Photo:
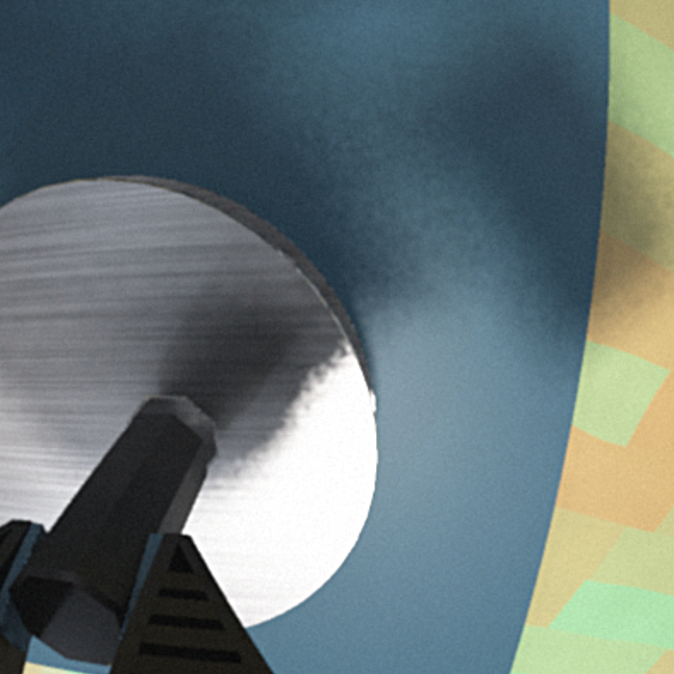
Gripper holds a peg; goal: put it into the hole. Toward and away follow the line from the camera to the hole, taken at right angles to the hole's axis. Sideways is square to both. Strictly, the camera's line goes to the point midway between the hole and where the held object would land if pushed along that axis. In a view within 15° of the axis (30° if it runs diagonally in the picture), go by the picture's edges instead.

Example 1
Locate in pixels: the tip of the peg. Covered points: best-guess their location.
[164, 453]

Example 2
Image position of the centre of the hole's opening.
[172, 439]

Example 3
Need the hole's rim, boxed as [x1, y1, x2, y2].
[130, 398, 215, 477]

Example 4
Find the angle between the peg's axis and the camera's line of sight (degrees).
35°

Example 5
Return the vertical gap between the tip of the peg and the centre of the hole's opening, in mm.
5.9 mm

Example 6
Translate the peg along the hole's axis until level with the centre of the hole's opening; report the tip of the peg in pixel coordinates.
[172, 439]

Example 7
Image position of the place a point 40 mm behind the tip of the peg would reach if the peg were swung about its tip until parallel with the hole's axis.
[87, 588]

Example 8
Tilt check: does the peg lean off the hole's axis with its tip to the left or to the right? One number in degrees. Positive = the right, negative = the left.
0
